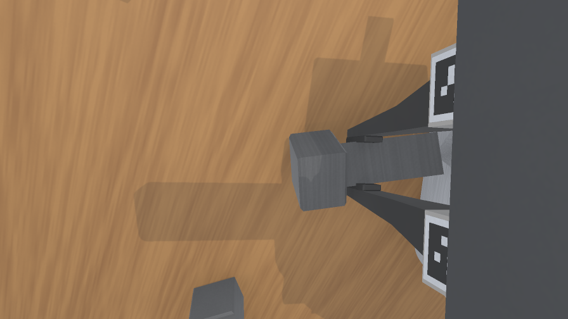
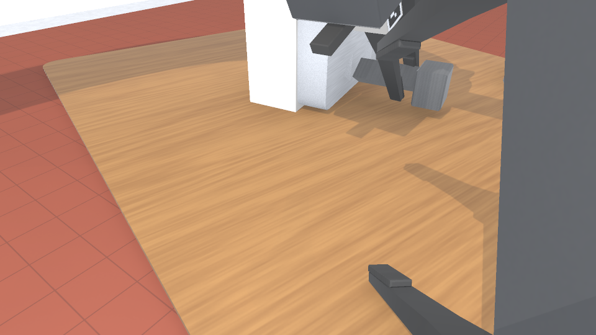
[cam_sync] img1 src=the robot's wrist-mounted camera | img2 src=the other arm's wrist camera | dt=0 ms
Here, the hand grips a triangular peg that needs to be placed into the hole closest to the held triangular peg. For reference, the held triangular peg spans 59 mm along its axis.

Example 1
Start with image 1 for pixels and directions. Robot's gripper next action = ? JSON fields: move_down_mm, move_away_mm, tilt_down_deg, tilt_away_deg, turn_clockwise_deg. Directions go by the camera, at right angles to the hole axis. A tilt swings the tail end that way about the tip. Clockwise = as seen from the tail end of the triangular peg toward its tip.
{"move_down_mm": 0.2, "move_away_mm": -0.3, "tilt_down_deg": 0, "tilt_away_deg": 0, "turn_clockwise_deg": 0}
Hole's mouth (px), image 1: (449, 152)
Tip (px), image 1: (434, 154)
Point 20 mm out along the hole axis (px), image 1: (403, 158)
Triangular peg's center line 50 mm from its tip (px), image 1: (316, 168)
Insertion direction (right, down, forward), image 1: [0.99, -0.12, 0.08]
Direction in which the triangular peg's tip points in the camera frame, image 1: [0.99, -0.12, 0.08]
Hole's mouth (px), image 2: (348, 70)
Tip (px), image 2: (357, 72)
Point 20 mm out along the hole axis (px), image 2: (376, 74)
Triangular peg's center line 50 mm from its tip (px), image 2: (432, 84)
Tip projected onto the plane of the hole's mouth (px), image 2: (348, 70)
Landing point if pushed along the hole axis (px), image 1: (448, 152)
